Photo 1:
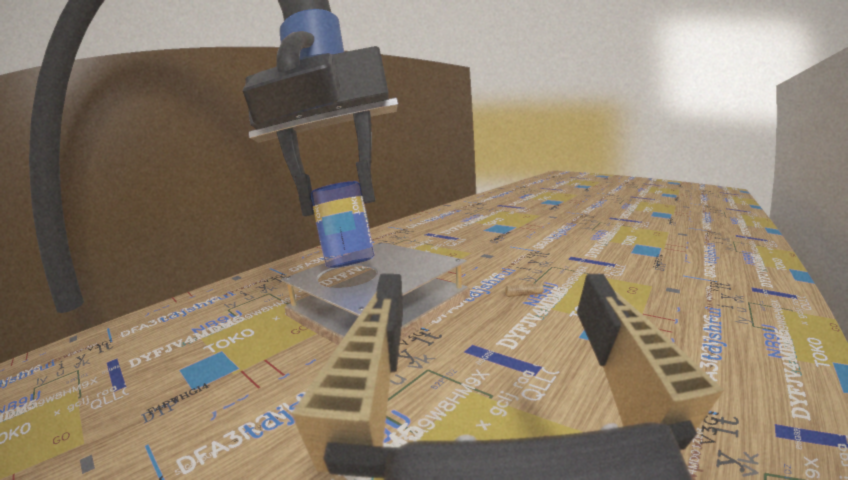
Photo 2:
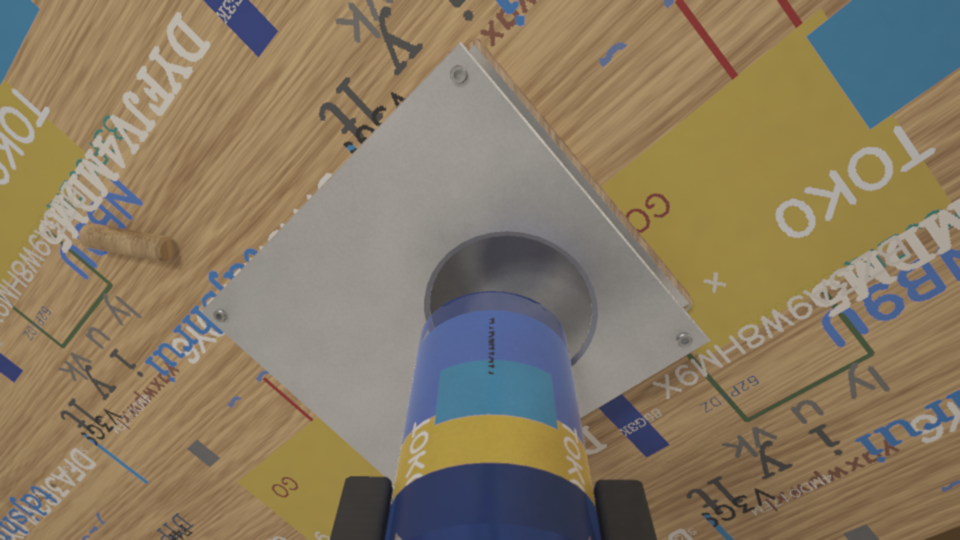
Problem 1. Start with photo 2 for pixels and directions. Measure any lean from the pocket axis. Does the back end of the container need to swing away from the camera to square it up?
No

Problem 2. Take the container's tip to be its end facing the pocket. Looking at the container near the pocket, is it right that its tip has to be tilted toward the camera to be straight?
No

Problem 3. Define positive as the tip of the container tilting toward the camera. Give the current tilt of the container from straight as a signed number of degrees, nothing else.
12

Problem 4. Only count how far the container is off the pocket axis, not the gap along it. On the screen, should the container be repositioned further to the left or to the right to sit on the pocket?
It should be repositioned further to the right.

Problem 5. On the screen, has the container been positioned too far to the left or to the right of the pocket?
It has been positioned too far to the left.

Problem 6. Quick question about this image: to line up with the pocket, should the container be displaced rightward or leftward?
It should be displaced rightward.

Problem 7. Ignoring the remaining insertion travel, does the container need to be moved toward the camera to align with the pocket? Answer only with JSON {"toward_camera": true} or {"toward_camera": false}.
{"toward_camera": true}

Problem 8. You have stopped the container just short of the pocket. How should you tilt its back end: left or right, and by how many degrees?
Left, 8°

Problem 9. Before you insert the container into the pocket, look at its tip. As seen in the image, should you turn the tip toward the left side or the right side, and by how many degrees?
The right side, 8 degrees

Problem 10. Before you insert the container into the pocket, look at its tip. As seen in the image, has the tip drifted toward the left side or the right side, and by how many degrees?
The left side, 8 degrees
